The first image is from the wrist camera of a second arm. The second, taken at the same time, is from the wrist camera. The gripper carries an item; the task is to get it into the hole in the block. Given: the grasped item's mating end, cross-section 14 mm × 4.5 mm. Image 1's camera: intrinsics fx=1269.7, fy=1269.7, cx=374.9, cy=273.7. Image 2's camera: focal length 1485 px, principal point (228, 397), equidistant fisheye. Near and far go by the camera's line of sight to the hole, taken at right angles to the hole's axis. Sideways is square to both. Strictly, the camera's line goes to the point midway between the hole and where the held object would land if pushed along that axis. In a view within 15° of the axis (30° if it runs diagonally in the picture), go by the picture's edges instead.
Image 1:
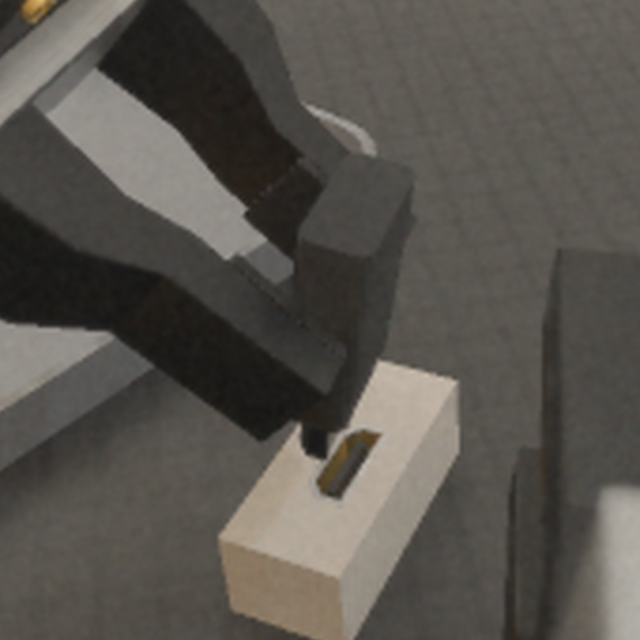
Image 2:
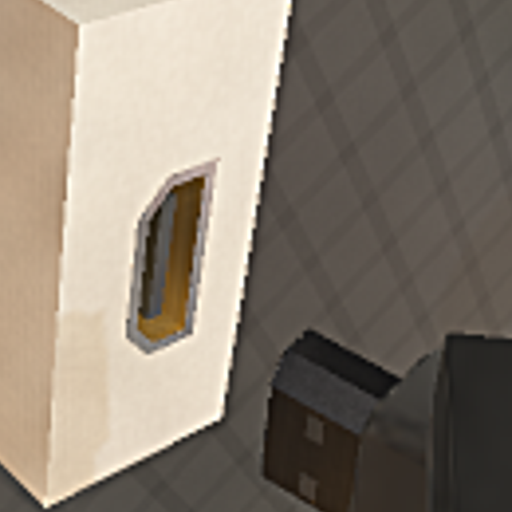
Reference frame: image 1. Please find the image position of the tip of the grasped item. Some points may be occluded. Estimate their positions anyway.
(326, 423)
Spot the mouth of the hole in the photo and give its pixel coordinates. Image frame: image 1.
(346, 462)
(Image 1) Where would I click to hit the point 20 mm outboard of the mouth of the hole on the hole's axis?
(336, 359)
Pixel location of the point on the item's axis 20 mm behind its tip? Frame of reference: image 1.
(342, 317)
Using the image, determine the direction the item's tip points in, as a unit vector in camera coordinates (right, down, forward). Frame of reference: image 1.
[-0.13, 0.75, 0.64]
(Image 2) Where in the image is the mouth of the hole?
(168, 264)
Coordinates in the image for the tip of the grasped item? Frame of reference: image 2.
(281, 412)
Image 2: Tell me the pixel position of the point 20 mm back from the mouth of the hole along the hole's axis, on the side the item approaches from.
(357, 415)
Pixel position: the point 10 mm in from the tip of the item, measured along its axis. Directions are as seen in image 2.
(395, 478)
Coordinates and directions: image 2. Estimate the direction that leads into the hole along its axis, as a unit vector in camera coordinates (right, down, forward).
[-0.66, -0.56, 0.50]
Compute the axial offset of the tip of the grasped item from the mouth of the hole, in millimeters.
13 mm
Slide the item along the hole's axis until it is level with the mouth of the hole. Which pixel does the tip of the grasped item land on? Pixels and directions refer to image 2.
(167, 318)
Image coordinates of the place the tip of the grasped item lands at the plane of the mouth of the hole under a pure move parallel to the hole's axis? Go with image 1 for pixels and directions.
(333, 488)
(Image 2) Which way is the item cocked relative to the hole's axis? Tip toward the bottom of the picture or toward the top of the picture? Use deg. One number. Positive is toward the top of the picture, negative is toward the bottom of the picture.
-8.7
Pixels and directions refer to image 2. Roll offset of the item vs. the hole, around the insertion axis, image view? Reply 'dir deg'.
ccw 6.9
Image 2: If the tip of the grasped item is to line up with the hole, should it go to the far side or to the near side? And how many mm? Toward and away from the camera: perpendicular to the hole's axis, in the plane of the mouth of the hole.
near side, 4 mm
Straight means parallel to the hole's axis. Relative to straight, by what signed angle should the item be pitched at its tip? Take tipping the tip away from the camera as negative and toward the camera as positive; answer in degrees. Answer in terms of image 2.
-6.8°
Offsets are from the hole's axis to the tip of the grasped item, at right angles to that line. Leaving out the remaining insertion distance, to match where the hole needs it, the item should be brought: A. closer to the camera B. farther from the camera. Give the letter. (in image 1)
B
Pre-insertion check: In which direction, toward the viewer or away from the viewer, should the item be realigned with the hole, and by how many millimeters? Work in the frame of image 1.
Away from the viewer, 5 mm
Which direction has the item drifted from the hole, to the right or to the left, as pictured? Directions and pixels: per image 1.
It has drifted to the left.
